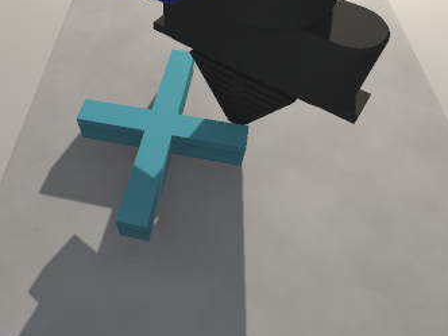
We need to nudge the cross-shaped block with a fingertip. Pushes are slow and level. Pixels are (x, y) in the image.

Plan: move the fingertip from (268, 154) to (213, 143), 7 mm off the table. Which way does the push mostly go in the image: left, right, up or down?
left

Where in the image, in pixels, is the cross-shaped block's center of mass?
(162, 131)

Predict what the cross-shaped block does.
It slides along with almost no turn.
